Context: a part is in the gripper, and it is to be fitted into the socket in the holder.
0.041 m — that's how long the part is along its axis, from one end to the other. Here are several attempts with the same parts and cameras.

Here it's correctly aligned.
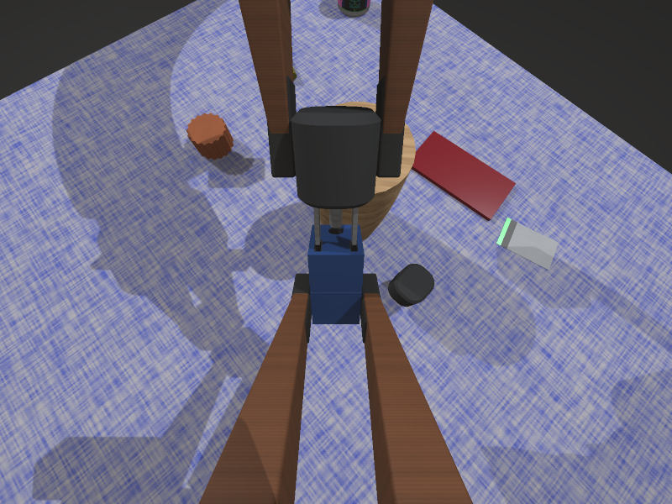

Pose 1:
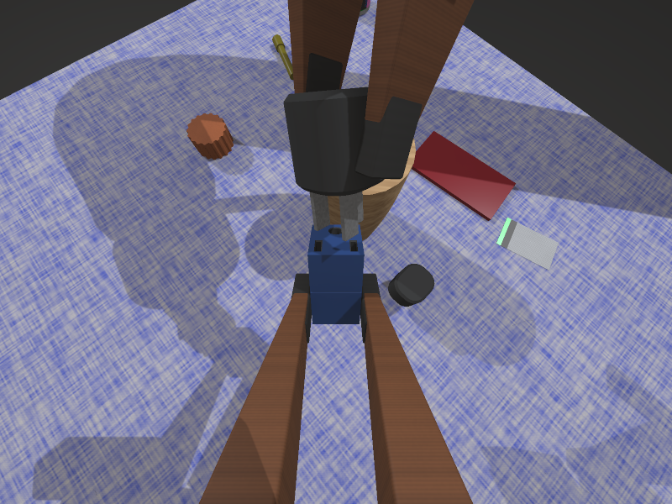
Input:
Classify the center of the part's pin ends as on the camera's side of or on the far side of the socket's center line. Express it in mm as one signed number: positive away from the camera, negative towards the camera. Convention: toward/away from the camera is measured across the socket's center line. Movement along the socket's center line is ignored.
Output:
-5
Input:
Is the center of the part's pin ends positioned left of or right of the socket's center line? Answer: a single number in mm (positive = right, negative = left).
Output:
4
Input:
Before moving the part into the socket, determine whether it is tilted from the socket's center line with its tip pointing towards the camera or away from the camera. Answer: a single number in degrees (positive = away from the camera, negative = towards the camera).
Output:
-3
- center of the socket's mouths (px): (335, 238)
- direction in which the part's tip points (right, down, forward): [0.08, 0.85, 0.51]
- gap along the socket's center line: 8 mm

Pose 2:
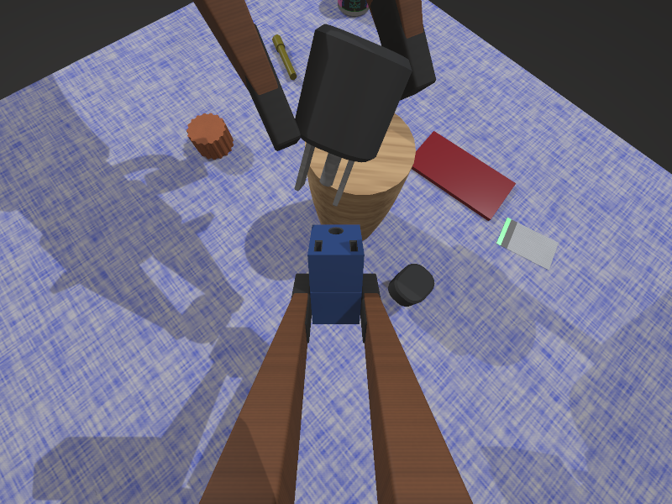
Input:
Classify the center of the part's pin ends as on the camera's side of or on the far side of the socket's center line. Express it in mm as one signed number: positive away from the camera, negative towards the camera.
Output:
0
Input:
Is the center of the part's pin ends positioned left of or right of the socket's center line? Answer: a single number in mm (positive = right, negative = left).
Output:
-5
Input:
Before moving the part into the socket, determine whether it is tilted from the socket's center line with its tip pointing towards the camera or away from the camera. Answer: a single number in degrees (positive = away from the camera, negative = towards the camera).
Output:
3
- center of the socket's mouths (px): (335, 238)
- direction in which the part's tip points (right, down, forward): [-0.32, 0.76, 0.56]
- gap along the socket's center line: 19 mm
